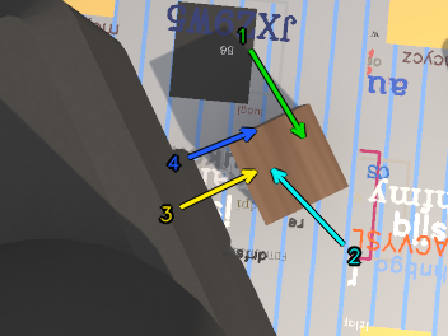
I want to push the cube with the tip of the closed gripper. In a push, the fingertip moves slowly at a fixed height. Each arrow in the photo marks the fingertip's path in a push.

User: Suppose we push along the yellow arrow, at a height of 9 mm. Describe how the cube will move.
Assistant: It slides along with almost no turn.

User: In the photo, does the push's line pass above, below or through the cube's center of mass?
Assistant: Through it

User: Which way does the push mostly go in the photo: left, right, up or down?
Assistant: right

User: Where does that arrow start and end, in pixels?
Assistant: From [181, 206] to [254, 172]
